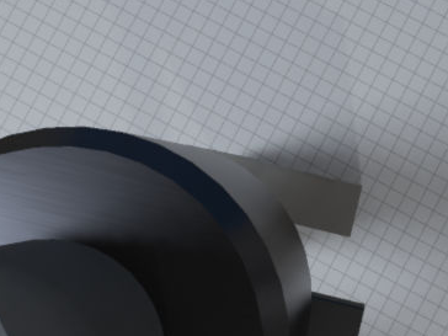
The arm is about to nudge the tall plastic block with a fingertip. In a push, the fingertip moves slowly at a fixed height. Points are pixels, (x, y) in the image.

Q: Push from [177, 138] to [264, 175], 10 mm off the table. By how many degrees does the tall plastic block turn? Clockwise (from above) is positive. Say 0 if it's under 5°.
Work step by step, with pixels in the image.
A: In the image, it goes mostly right.
The center of mass is at [284, 188]. Projected to the push's height, it's at [292, 187].
The push's line passes through the center of mass.
Pushing right, through the center of mass, slides it with almost no turn.
Answer: 0
